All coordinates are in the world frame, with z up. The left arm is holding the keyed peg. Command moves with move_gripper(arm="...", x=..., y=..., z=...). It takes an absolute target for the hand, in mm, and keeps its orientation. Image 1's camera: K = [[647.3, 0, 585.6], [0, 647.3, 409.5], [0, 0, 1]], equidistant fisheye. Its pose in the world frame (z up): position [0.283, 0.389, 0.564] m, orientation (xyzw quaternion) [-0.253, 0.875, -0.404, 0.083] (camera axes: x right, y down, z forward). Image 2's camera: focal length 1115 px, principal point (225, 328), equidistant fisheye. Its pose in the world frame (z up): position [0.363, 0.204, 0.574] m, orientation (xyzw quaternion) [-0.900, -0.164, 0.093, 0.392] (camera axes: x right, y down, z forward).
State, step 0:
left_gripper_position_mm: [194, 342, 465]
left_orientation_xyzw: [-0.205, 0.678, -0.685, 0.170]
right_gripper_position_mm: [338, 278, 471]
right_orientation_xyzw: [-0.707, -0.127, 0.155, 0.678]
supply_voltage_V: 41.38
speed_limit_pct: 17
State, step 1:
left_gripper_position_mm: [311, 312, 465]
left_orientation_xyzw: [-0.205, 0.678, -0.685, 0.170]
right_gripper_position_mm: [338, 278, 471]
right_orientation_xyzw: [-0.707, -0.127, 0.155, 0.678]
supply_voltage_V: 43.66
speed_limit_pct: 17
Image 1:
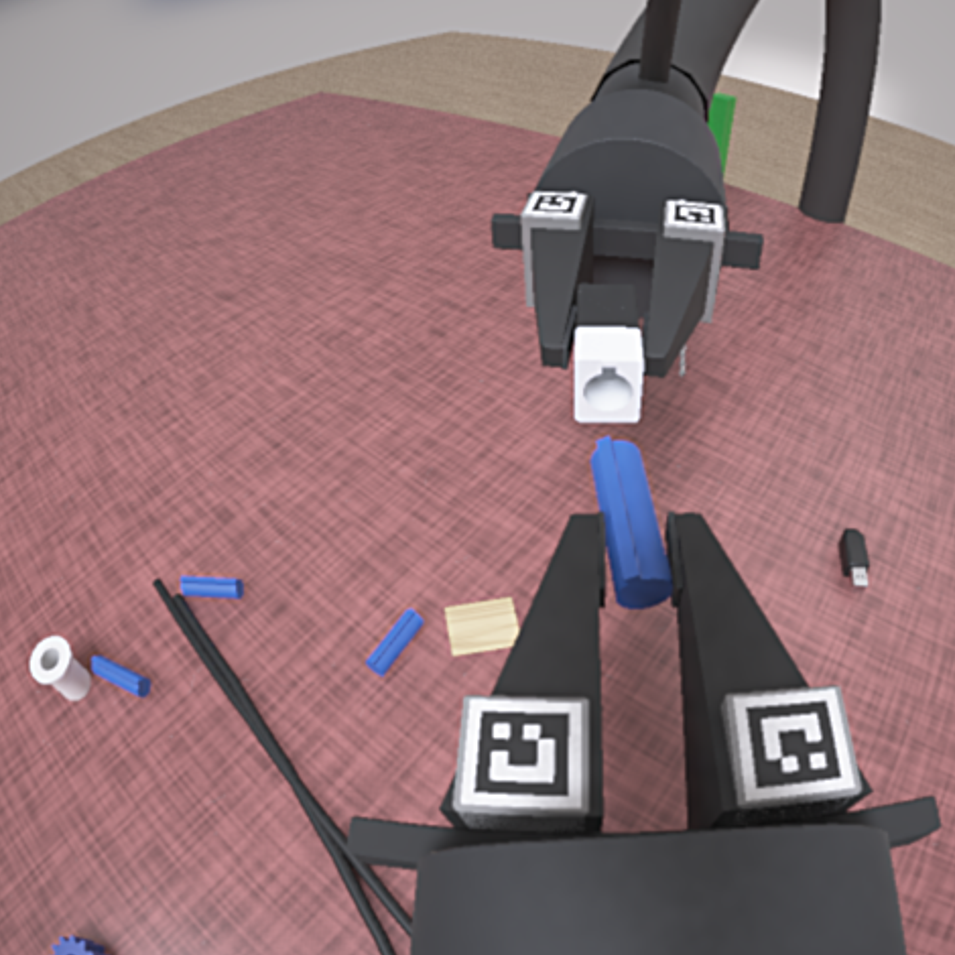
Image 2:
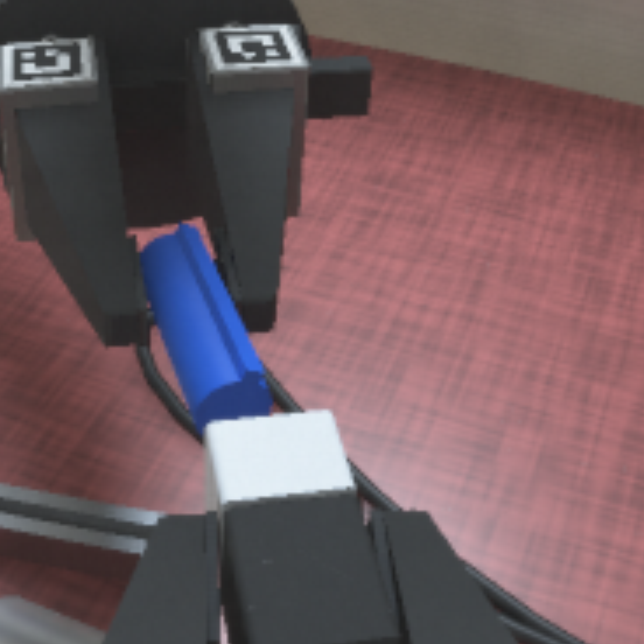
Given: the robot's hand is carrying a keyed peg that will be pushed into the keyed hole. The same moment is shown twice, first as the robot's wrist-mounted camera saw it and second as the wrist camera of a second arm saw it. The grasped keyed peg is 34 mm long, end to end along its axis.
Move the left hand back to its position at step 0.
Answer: move_gripper(arm="left", x=194, y=342, z=465)

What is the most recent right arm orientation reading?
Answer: [-0.707, -0.127, 0.155, 0.678]
